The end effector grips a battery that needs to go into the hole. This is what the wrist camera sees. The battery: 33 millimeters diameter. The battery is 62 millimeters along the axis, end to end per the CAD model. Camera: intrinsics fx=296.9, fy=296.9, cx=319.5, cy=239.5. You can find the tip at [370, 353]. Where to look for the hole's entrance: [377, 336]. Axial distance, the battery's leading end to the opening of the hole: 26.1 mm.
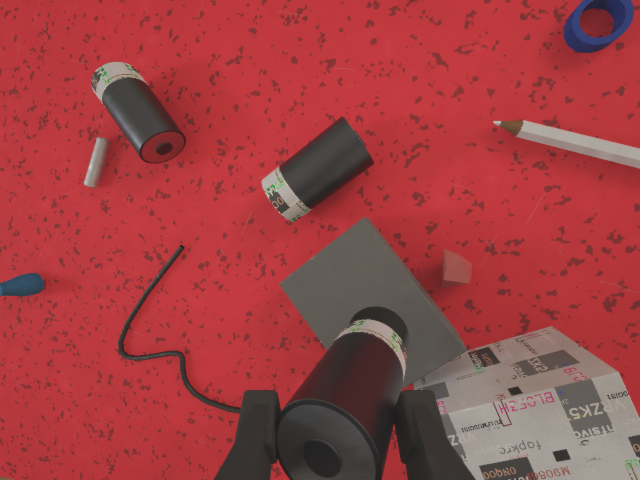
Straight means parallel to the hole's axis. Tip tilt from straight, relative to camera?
4° toward the camera.

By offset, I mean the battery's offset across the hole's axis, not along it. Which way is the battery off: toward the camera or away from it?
Toward the camera, 1.8 mm.

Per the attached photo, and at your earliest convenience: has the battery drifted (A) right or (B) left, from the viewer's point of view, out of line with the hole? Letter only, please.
B

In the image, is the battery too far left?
Yes

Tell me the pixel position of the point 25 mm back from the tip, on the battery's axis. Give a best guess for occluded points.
[356, 383]

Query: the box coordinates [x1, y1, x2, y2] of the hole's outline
[346, 306, 409, 366]

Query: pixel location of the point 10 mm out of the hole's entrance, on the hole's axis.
[376, 343]

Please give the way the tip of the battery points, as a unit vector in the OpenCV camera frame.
[0.38, -0.12, 0.92]

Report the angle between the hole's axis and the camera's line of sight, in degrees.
22

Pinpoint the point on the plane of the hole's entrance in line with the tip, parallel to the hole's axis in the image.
[374, 332]

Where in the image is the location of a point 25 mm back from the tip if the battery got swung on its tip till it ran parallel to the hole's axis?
[366, 381]
